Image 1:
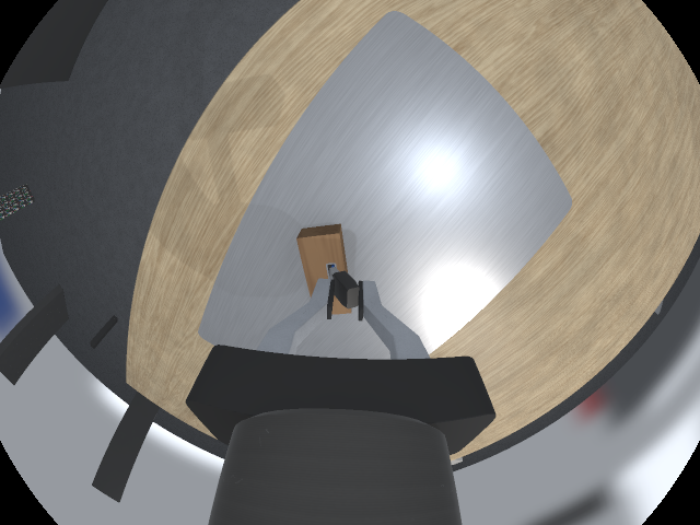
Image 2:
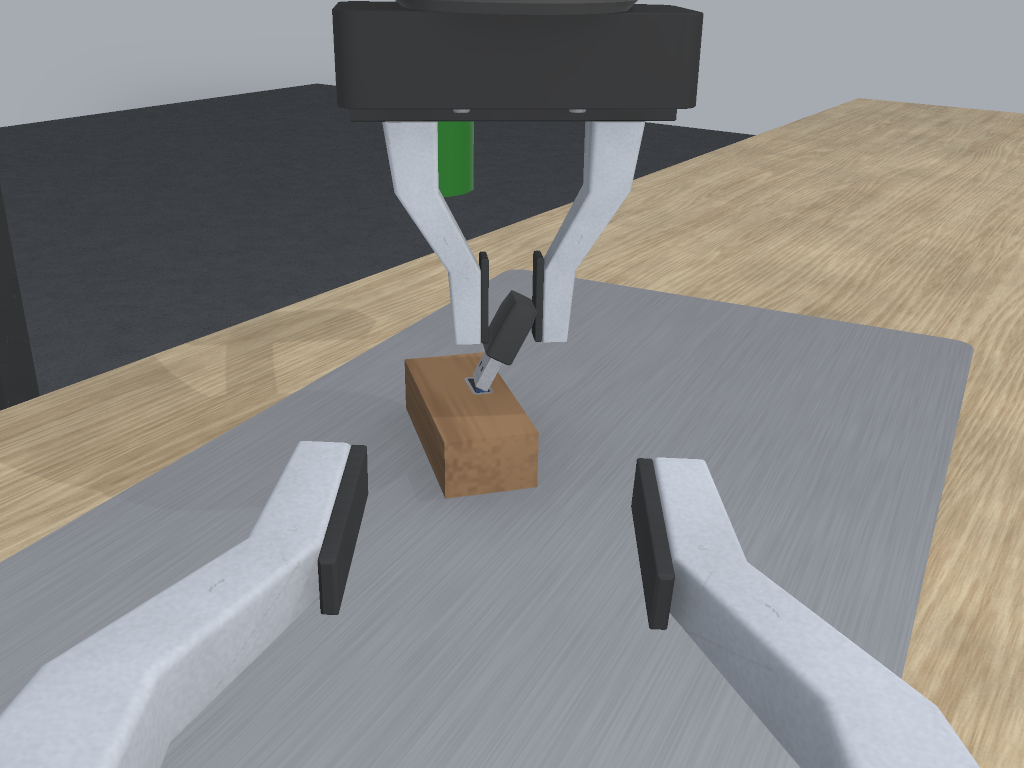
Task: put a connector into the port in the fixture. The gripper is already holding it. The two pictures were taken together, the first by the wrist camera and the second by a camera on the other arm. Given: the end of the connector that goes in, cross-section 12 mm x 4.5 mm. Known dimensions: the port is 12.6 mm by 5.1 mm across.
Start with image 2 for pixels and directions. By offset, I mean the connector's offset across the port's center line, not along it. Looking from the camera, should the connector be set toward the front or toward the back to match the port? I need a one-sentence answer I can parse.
It should be set toward the back.
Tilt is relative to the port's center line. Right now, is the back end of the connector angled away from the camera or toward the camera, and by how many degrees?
Away from the camera, 5 degrees
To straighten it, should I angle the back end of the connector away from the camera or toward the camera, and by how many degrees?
Toward the camera, 5 degrees
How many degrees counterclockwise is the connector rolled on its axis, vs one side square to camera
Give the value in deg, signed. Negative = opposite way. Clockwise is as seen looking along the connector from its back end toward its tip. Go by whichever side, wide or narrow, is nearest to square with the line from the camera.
14
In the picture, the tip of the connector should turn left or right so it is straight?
right
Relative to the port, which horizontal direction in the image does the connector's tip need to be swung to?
Right
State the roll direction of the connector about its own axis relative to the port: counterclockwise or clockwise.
Clockwise
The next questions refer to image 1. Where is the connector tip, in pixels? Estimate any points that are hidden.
x=332, y=274
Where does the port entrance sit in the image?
x=332, y=272
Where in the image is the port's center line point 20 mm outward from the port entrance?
x=329, y=287
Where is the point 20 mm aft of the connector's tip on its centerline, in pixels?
x=344, y=288
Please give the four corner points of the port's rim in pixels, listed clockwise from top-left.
x=327, y=264, x=334, y=264, x=337, y=279, x=330, y=279
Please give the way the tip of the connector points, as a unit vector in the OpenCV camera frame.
[-0.45, -0.40, 0.80]
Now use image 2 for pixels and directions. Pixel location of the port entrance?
x=478, y=385
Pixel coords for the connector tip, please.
x=479, y=383
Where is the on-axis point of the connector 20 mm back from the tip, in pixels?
x=506, y=332
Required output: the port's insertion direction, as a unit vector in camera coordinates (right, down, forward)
[-0.02, 0.92, 0.40]
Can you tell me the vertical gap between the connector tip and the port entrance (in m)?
0.0013 m
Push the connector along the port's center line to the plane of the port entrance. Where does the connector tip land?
x=479, y=386
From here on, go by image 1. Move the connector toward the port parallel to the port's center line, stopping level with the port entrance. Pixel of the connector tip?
x=332, y=273
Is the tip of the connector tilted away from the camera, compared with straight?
Yes
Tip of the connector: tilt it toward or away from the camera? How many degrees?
Toward, 6°
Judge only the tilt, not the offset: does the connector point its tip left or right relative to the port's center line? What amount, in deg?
Left, 27°
